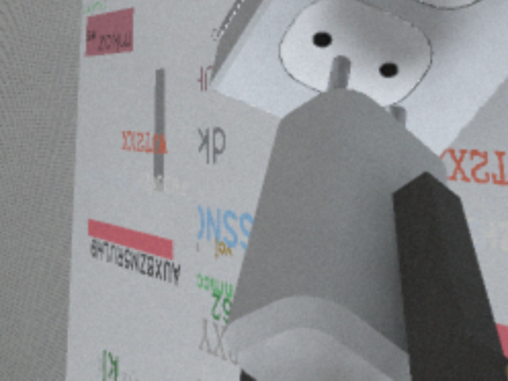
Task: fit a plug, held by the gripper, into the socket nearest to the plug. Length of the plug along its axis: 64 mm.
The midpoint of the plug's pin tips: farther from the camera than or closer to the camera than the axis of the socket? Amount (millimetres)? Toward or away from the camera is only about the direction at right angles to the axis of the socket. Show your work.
Tip at [370, 86], socket at [355, 55]
Gap along the axis ≈ 10.5 mm
Pushed straight in, it lands at [367, 56]
Its miss has a component of 2.4 px farther from the camera
Scale that way ≈ 3.25 px/mm
Offset = 2.4 / 3.25 = 0.7 mm
So: 0.7 mm farther

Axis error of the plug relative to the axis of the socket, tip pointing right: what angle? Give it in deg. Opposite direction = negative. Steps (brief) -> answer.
Tip at [370, 86]
50 mm back along its center line: [344, 298]
If it were straight, that would be at [385, 291]
The difference has a component of 41.8 px left
At about 5.92 px/mm, that's 41.8 / 5.92 = 7.1 mm
Its rear end leans asin(7.1 / 50) = 8° that way, so its tip points right
So: 8

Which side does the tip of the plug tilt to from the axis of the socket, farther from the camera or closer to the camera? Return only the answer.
Closer

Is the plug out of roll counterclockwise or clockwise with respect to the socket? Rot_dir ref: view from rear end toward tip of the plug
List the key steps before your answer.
Across its tip, its midline runs from [335, 55] to [403, 115]
Matched to the socket, that would run from [326, 63] to [412, 108]
So it's rolled about 16° clockwise
So: Clockwise
